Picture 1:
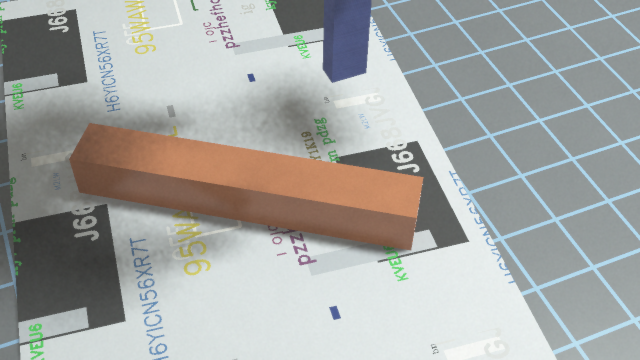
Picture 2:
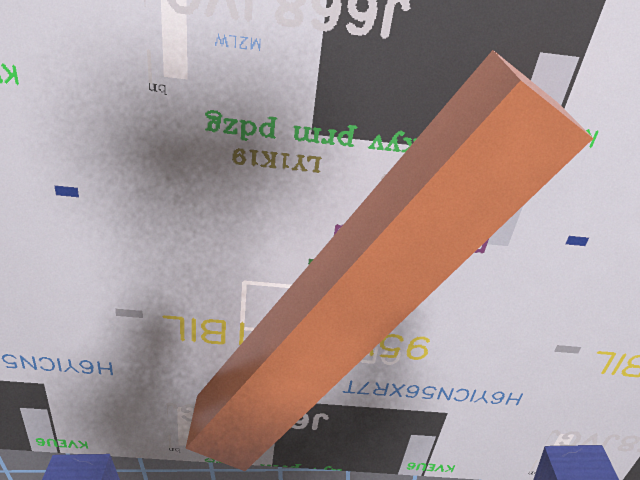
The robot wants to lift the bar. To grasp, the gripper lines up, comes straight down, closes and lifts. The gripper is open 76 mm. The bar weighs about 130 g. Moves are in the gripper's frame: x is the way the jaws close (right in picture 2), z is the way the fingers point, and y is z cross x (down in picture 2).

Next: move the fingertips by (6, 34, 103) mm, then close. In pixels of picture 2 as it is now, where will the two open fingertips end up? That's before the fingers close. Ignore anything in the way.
(236, 278) and (441, 274)

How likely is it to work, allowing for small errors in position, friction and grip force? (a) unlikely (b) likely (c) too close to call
b

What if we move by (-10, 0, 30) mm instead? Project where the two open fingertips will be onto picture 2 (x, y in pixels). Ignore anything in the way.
(114, 360) and (447, 354)

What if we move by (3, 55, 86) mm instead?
(229, 351) and (436, 347)
